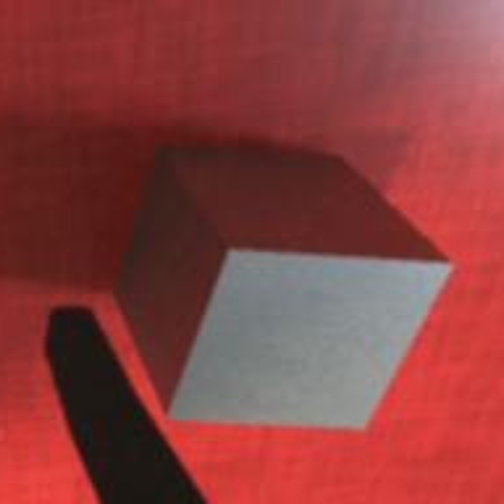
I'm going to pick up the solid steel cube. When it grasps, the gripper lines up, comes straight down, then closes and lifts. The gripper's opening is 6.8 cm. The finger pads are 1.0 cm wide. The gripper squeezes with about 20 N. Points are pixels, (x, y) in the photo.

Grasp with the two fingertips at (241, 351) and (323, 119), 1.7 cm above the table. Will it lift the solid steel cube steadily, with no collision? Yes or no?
Yes
